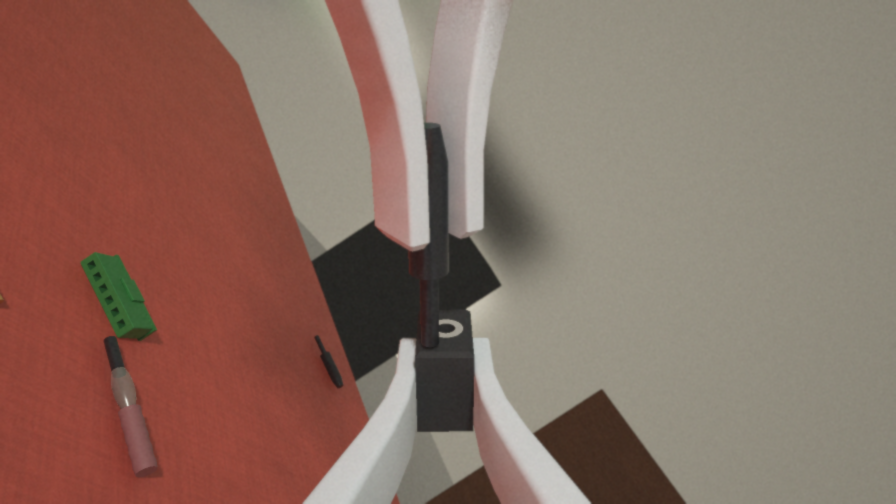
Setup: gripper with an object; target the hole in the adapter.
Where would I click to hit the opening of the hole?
(445,328)

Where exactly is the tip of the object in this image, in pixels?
(430,344)

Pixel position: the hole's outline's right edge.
(455,328)

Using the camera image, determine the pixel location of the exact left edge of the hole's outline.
(436,328)

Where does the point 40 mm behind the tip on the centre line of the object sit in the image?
(427,169)

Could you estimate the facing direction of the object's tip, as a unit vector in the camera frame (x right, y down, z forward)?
[0.00, 0.91, 0.40]

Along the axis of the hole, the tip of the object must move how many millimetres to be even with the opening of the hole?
0.4 mm

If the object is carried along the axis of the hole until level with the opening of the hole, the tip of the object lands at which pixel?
(430,346)

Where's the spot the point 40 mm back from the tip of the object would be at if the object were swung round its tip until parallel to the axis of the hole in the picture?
(427,169)

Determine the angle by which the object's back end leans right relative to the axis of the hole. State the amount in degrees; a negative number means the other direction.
0

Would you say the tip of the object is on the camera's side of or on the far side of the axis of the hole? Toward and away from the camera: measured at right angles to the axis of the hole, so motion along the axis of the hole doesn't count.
Camera's side

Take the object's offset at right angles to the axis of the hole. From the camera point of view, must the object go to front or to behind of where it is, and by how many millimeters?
To behind, 7.6 mm

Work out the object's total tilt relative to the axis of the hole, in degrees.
0°
